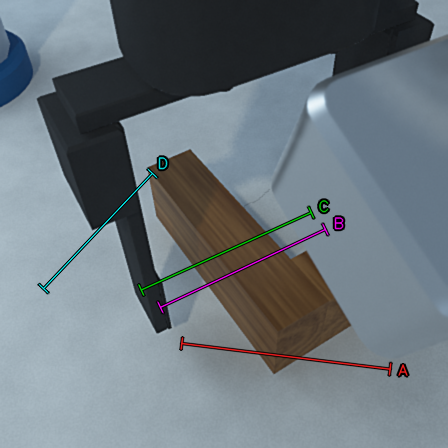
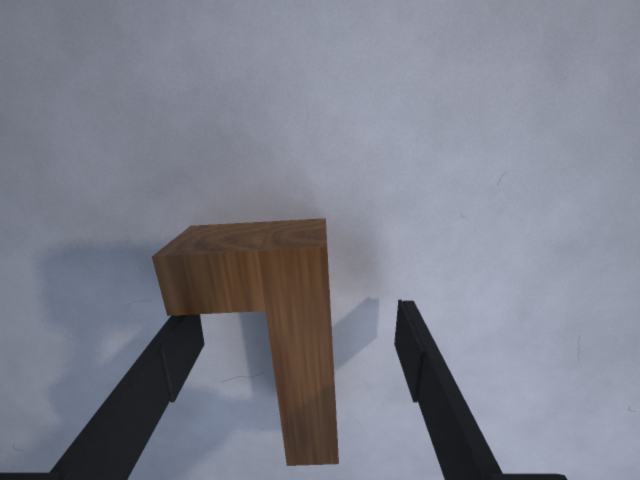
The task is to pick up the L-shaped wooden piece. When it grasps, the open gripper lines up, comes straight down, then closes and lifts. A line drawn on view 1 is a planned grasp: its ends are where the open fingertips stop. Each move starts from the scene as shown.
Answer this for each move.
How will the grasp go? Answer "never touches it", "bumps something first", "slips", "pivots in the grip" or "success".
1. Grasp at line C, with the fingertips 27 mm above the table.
success
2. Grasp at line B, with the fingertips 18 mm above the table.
success
